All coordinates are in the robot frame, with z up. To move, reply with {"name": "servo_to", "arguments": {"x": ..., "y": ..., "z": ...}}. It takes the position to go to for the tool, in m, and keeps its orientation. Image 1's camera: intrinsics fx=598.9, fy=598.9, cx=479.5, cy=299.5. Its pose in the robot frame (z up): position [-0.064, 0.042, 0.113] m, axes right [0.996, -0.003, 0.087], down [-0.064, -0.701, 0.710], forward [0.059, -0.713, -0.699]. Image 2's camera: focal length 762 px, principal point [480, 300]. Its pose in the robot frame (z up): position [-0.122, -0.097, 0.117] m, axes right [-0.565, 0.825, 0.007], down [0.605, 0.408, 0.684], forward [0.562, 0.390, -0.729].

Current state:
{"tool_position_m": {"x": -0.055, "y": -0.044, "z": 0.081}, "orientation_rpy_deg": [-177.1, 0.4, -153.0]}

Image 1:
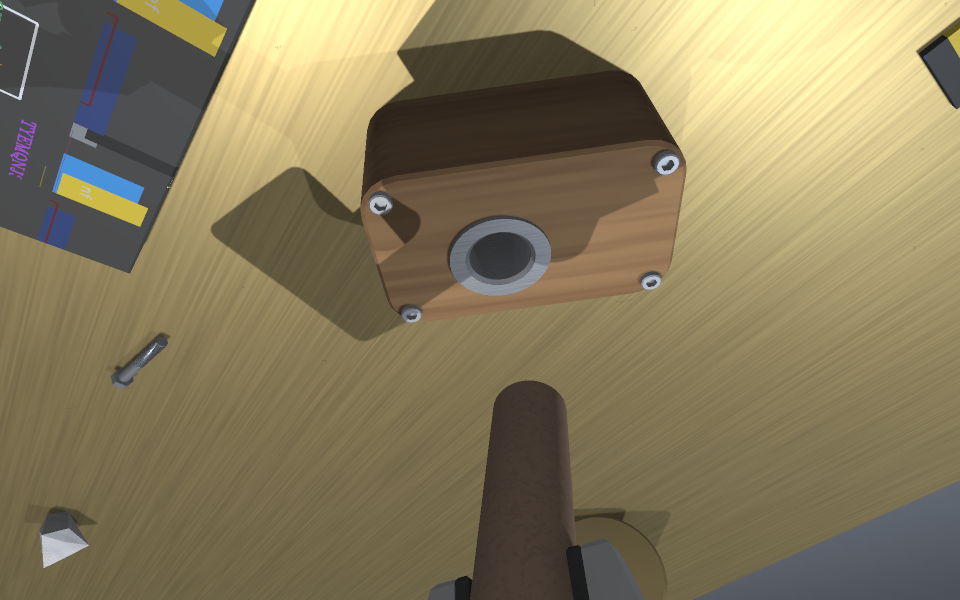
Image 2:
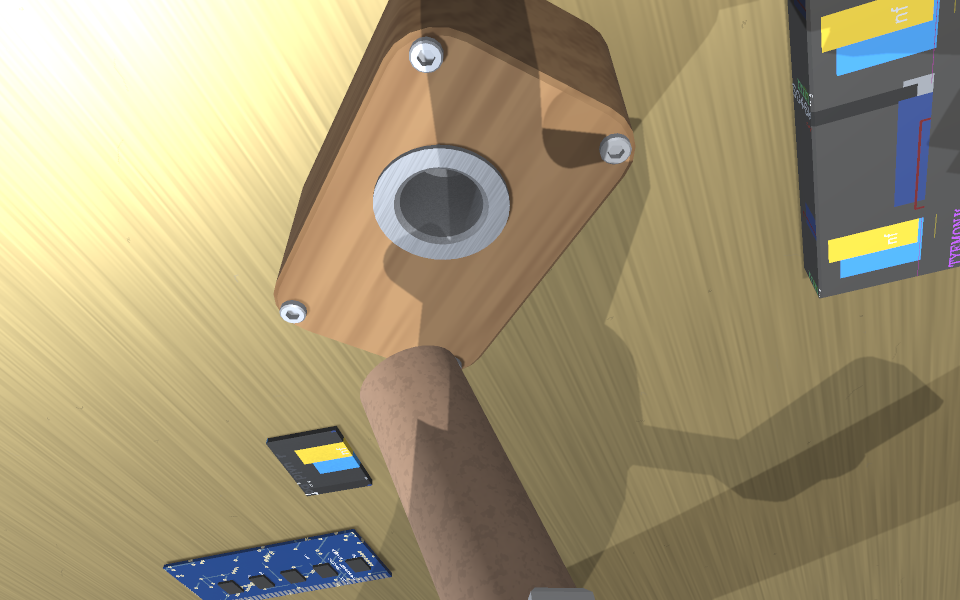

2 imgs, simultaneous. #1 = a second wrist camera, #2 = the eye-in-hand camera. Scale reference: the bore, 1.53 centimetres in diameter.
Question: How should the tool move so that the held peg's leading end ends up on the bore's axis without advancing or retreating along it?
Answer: {"name": "servo_to", "arguments": {"x": -0.056, "y": -0.041, "z": 0.081}}

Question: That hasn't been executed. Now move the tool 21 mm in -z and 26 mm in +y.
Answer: {"name": "servo_to", "arguments": {"x": -0.055, "y": -0.018, "z": 0.060}}
